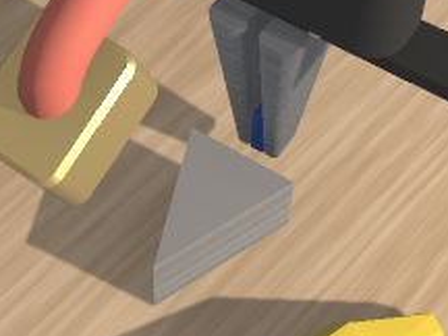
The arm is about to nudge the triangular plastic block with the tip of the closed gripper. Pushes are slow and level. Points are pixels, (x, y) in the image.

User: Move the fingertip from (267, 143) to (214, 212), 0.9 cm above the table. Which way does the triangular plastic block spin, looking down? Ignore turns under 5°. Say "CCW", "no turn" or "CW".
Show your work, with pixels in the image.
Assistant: In the image, it goes mostly down.
The center of mass is at (212, 211). Projected to the push's height, it's at (212, 216).
The push's line passes through the center of mass.
Pushing down, through the center of mass, slides it with almost no turn.
Answer: no turn
